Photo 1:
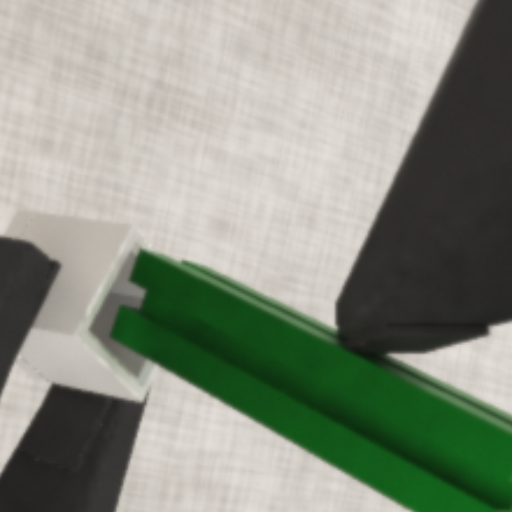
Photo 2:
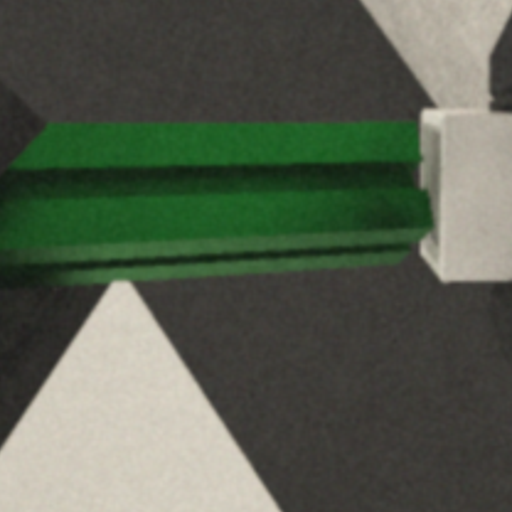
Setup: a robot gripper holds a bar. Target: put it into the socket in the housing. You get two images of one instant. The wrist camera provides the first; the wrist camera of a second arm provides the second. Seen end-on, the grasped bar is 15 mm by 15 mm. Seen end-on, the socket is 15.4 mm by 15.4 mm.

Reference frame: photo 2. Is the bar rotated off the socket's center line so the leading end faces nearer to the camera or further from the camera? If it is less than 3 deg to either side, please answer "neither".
further
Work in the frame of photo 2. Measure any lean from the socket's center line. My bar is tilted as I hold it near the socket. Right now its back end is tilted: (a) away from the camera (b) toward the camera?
b
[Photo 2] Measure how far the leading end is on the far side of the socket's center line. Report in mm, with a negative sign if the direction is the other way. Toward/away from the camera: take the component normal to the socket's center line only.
3.1
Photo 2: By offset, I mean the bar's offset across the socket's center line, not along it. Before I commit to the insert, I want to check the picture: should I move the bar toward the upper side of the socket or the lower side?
Move it toward the upper side in the picture.
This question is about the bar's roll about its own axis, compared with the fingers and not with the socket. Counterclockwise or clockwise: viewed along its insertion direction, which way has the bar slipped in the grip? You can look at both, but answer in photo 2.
It has slipped clockwise in the grip.
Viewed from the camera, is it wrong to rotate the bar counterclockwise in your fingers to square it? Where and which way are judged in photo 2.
No
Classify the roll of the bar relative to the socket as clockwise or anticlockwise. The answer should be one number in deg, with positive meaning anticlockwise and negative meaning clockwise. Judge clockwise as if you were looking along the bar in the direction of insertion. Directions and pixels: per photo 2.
27
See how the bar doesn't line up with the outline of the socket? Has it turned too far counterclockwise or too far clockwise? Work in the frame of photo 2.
counterclockwise
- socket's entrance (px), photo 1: x=139, y=316
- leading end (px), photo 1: x=158, y=300
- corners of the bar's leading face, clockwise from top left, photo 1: x=139, y=247, x=205, y=265, x=175, y=347, x=108, y=337
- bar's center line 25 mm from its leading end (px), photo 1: x=266, y=357
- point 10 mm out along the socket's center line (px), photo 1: x=188, y=325
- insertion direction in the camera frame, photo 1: [-0.89, -0.19, 0.42]
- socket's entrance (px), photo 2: x=430, y=189
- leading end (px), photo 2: x=406, y=194
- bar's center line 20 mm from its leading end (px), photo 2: x=262, y=199
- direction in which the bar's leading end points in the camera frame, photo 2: [0.90, -0.03, 0.44]
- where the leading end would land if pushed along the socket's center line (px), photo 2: x=427, y=194
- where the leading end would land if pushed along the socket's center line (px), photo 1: x=144, y=297
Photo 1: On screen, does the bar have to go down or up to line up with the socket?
Down
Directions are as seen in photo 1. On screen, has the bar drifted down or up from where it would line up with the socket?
Up
